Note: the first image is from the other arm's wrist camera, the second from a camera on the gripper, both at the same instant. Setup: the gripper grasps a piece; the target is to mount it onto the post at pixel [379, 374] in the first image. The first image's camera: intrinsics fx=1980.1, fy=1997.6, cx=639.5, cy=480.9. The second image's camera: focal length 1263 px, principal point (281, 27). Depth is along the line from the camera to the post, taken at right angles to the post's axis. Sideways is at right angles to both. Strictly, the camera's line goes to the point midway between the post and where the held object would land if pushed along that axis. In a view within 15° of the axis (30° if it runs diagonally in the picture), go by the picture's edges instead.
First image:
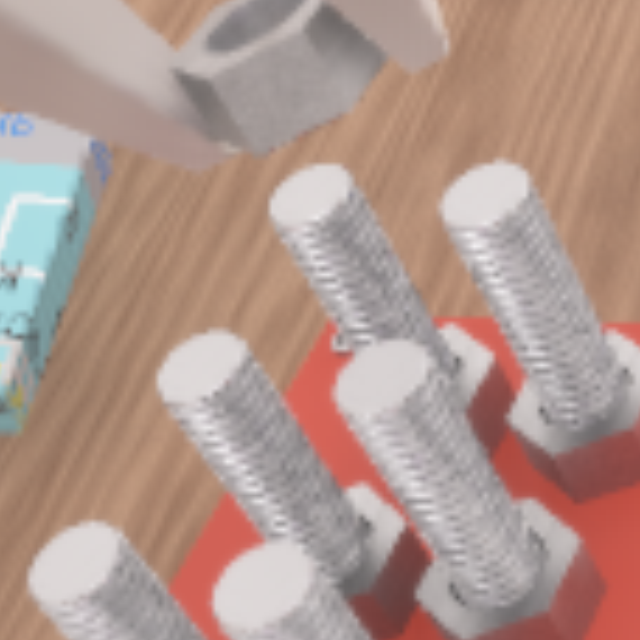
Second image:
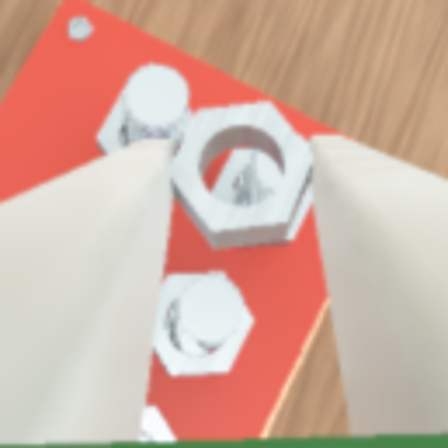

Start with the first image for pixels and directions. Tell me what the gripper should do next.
Tilt the piece's back end 3 deg to the right and 10 deg nearer to the camera, pivoting on its leading end. Move the piece 0.7 cm to the left and 1.2 cm nearer to the camera. Then guide it straight on.

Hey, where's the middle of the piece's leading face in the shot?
(307, 97)

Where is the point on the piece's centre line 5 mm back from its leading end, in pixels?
(278, 50)

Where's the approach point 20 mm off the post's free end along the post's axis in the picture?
(282, 215)

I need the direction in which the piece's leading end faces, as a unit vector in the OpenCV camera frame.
[0.43, 0.71, 0.56]

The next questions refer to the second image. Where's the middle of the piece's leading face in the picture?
(242, 186)

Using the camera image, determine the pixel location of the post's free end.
(210, 309)

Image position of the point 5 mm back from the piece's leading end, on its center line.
(241, 174)

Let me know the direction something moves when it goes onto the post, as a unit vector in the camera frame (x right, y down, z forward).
[-0.12, 0.29, 0.95]

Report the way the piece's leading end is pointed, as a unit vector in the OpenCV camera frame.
[-0.02, 0.43, 0.90]

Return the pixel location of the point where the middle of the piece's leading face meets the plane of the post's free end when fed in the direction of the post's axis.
(228, 211)

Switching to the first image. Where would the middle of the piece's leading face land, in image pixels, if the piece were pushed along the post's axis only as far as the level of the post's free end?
(404, 268)

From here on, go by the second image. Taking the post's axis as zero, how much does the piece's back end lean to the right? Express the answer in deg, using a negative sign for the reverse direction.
-6

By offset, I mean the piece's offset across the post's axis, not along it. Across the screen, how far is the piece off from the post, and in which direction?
2 mm to the right

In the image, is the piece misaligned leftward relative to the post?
No
